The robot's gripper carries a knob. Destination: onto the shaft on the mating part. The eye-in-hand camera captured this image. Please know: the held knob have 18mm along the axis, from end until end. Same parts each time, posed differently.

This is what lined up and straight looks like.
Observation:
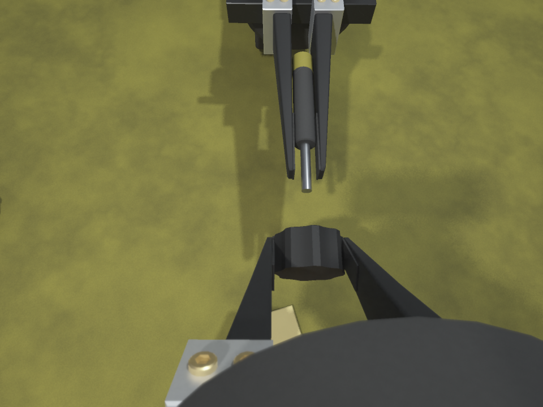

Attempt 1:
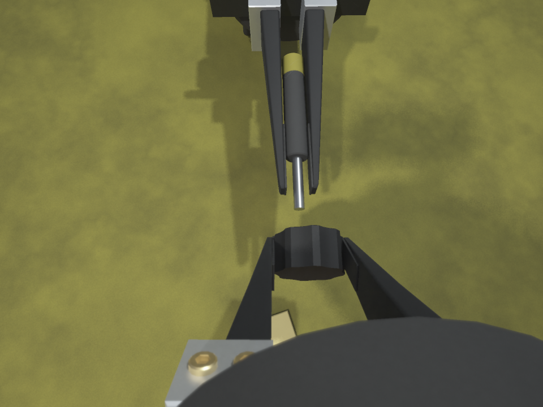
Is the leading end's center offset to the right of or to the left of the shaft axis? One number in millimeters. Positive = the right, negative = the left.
3.6

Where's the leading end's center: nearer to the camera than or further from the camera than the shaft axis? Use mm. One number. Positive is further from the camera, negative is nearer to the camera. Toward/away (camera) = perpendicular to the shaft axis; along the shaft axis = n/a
0.8
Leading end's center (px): (308, 236)
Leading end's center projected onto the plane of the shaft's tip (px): (306, 209)
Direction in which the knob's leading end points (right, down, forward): [0.00, -0.92, 0.39]

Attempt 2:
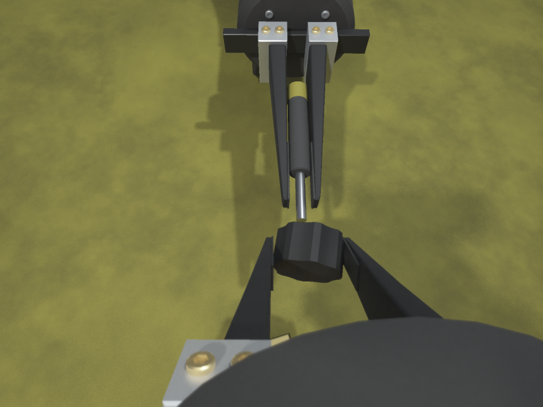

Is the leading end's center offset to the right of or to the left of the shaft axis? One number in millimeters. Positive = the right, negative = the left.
4.3

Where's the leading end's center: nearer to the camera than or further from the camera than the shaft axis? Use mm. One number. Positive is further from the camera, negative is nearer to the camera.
-3.8
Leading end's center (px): (311, 235)
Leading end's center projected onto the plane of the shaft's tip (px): (310, 216)
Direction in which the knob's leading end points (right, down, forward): [0.16, -0.88, 0.45]

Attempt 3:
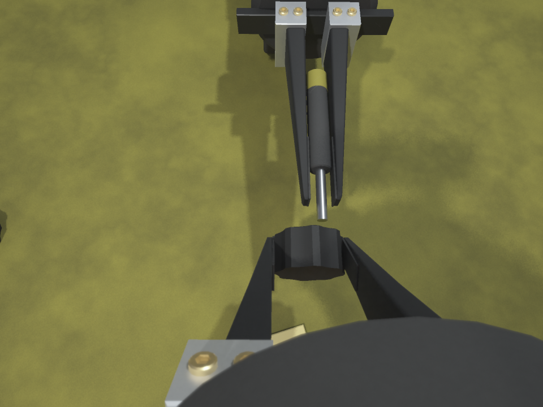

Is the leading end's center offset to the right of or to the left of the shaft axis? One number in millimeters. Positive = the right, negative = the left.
-6.9

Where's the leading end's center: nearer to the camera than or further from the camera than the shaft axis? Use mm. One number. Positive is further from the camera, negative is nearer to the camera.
-2.5
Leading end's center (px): (308, 236)
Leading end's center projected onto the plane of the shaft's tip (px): (307, 219)
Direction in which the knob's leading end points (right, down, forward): [0.00, -0.92, 0.39]

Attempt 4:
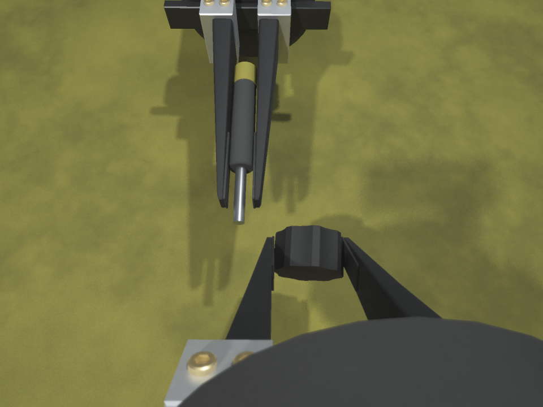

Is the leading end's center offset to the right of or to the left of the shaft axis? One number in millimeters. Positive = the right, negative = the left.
31.8

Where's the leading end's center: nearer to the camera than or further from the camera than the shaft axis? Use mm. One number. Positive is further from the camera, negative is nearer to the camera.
14.6
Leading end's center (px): (309, 236)
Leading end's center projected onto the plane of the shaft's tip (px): (309, 233)
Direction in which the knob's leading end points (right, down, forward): [0.07, -0.92, 0.39]

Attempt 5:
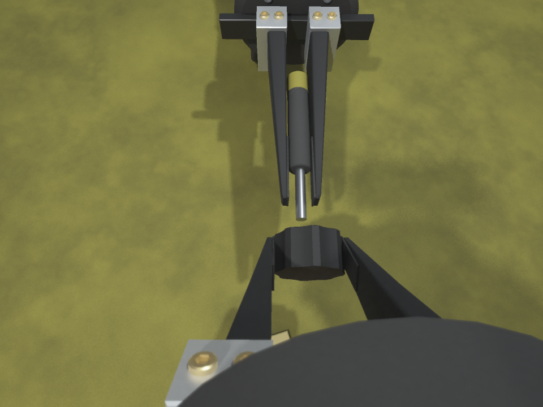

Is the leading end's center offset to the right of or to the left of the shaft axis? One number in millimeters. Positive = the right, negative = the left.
3.0

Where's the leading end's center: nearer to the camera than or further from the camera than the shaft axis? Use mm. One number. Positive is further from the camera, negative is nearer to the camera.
1.4
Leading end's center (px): (308, 236)
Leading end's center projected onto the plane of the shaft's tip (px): (307, 220)
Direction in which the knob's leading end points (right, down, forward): [0.00, -0.92, 0.39]

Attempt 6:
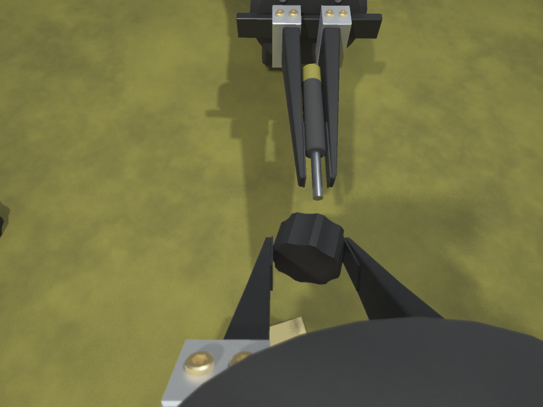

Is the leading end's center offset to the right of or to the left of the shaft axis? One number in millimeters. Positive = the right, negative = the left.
-3.3

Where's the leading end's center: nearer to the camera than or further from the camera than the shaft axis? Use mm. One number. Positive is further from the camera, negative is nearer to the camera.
0.1
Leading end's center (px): (313, 233)
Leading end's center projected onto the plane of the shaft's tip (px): (311, 198)
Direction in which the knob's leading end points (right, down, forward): [0.28, -0.73, 0.63]

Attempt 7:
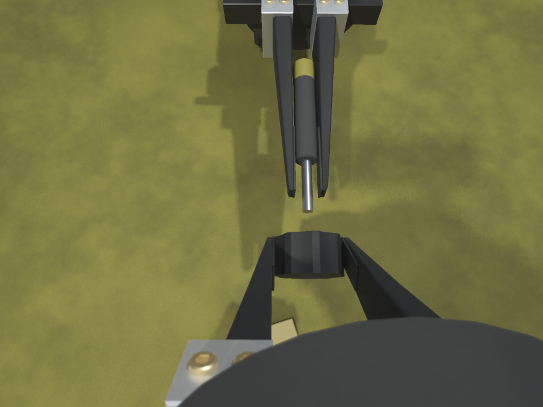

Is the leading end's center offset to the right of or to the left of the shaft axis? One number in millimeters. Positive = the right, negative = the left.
-0.2

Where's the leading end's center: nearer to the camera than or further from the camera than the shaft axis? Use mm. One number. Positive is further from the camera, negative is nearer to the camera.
1.7
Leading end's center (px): (308, 237)
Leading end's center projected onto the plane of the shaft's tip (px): (307, 212)
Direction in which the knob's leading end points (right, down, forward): [0.00, -0.96, 0.28]
